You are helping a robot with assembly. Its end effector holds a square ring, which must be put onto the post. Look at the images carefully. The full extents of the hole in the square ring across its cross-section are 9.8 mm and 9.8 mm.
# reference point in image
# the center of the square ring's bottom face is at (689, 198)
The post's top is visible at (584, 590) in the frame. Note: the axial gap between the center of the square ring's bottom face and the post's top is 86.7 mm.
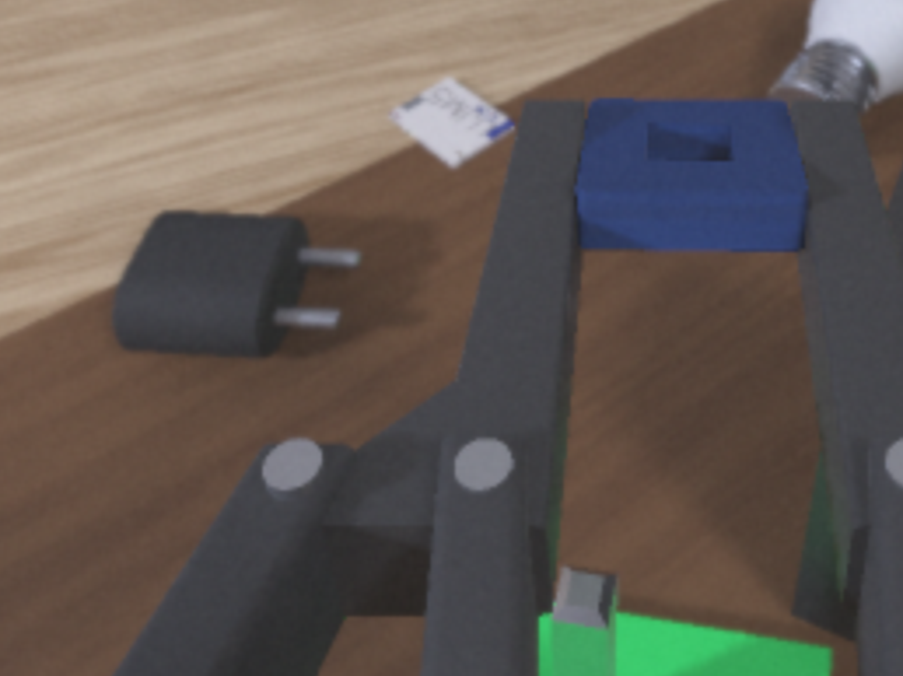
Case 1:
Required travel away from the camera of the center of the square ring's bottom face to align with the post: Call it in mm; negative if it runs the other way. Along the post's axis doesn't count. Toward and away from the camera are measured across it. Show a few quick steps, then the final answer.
Bottom at (689, 198), post at (584, 590)
Gap along the axis ≈ 86.7 mm
Pushed straight on, it lands at (664, 598)
Its miss has a component of 7.4 px towards the camera
Scale that way ≈ 6.52 px/mm
Offset = 7.4 / 6.52 = 1.1 mm
=> 1.1
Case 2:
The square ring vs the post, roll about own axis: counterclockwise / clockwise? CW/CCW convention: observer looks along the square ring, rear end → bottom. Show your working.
Across its bottom, its midline runs from (584, 197) to (794, 198)
Matched to the post, that would run from (586, 190) to (794, 205)
So it's rolled about 8° counterclockwise
=> Counterclockwise
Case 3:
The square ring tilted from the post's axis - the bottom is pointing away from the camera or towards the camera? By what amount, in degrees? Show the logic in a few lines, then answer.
Bottom at (689, 198)
10 mm back along its center line: (690, 116)
If it were straight, that would be at (693, 132)
The difference has a component of 19.0 px away from the camera
At about 6.15 px/mm, that's 19.0 / 6.15 = 3.1 mm
Its rear end leans asin(3.1 / 10) = 18° that way, so its bottom points towards the camera
=> Towards, 18 deg
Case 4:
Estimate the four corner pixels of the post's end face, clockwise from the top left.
(571, 571), (604, 576), (597, 609), (564, 604)
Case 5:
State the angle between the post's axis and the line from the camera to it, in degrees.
28 deg
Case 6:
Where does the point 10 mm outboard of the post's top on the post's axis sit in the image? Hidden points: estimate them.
(584, 555)
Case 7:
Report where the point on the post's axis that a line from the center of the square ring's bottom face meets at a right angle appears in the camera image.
(580, 188)
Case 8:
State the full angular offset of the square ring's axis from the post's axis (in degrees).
18 deg
